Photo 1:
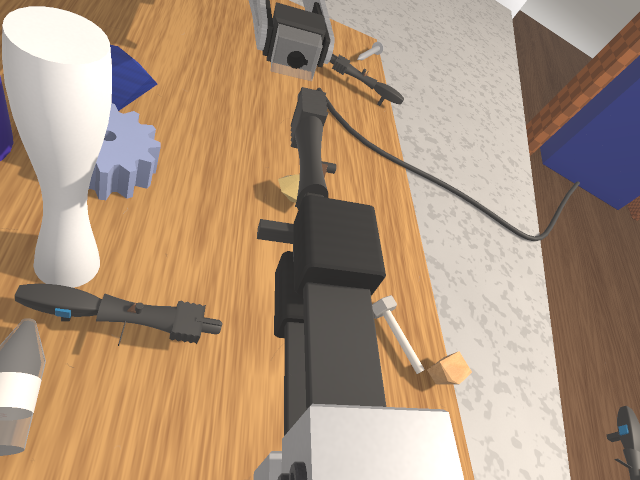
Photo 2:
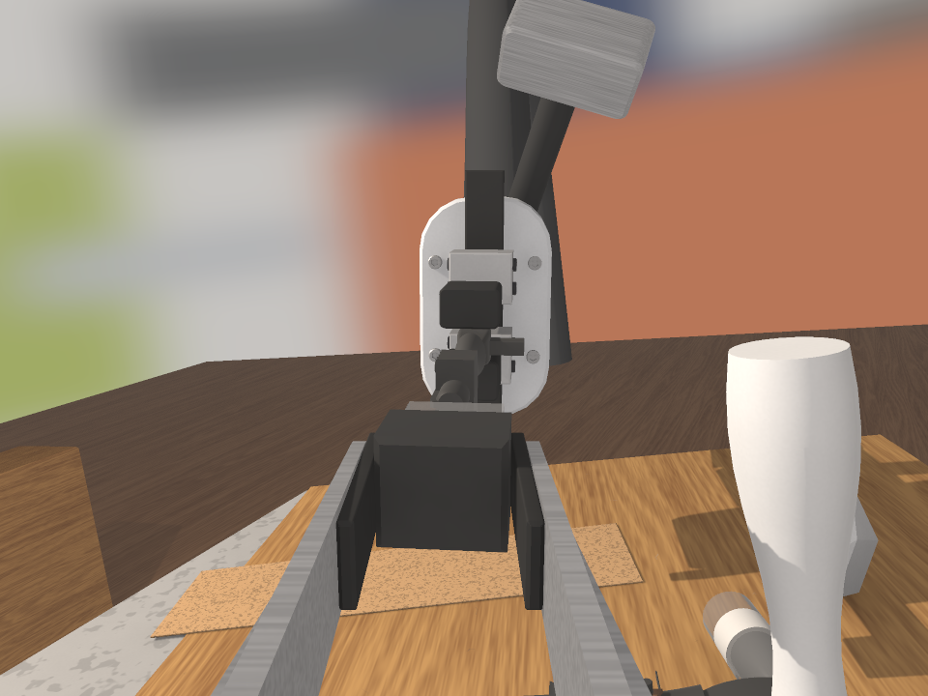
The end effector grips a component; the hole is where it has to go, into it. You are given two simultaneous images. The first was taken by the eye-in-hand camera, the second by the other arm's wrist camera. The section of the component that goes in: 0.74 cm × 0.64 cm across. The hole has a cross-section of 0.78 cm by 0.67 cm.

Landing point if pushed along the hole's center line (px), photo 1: [305, 62]
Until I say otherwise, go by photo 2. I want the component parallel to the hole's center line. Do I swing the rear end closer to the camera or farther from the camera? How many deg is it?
1.0° closer
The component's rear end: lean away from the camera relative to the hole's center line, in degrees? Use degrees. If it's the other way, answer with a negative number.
1.0
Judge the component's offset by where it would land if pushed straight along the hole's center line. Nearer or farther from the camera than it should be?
farther
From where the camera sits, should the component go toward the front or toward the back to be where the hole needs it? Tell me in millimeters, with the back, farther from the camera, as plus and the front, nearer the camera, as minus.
-1 mm
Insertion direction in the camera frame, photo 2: [-0.09, 0.21, -0.97]
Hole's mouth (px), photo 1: [296, 60]
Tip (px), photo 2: [450, 405]
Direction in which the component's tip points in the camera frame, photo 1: [-0.05, -0.78, 0.62]
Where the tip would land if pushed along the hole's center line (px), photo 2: [437, 440]
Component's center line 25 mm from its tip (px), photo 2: [462, 376]
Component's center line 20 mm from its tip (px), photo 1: [308, 132]
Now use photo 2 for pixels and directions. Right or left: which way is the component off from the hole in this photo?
It's off to the left.
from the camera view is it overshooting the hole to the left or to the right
to the left
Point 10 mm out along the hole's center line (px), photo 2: [462, 423]
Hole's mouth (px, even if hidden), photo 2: [456, 441]
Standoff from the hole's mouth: 21 mm
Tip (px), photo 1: [307, 95]
